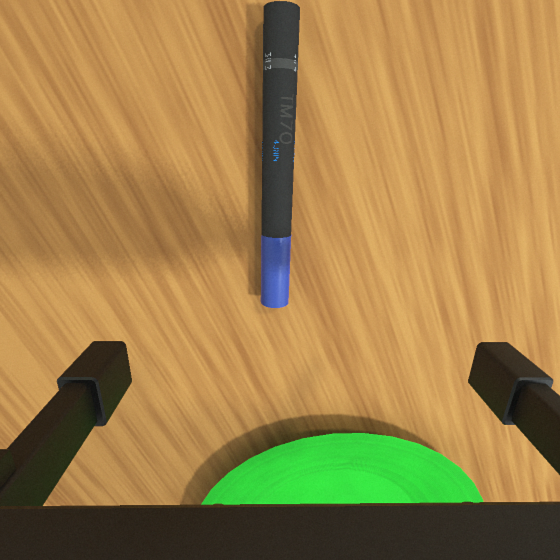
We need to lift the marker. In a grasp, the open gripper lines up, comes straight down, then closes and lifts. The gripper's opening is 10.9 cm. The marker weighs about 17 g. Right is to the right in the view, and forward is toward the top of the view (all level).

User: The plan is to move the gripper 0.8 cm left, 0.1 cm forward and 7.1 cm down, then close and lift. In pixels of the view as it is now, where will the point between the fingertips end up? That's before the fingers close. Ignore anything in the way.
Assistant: (276, 280)

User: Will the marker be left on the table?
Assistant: Yes.

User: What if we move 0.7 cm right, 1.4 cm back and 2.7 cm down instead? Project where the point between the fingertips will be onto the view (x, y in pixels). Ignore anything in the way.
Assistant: (313, 352)

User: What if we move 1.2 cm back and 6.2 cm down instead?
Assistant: (291, 310)

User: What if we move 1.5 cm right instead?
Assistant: (349, 362)
